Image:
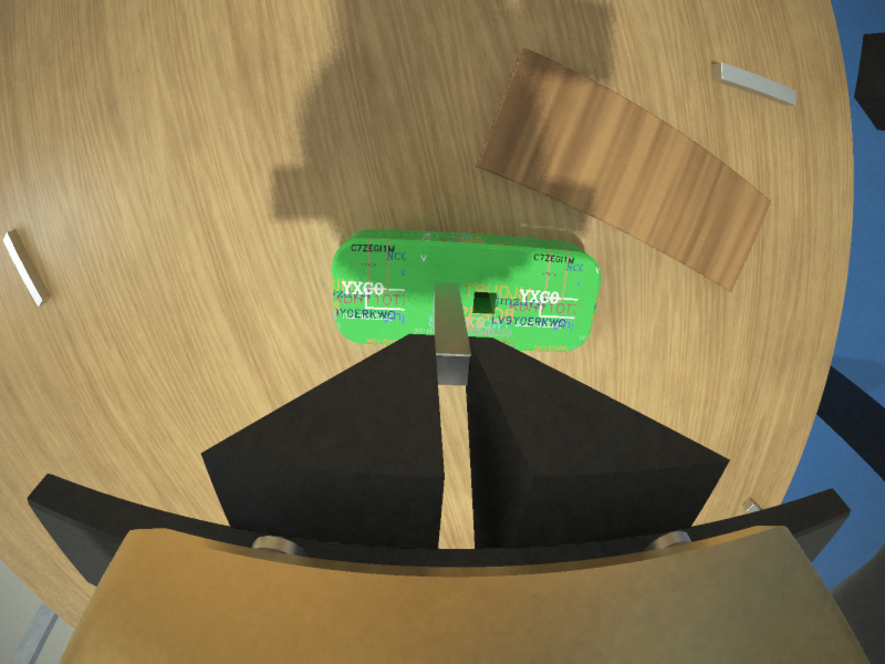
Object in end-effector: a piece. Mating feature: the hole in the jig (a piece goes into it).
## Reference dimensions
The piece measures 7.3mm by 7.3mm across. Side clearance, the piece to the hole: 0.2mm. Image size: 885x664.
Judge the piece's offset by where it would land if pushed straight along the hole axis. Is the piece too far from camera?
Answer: No
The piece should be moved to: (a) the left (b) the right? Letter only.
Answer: b
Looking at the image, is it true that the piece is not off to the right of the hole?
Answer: Yes
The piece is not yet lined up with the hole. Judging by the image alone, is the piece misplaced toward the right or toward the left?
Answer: Toward the left
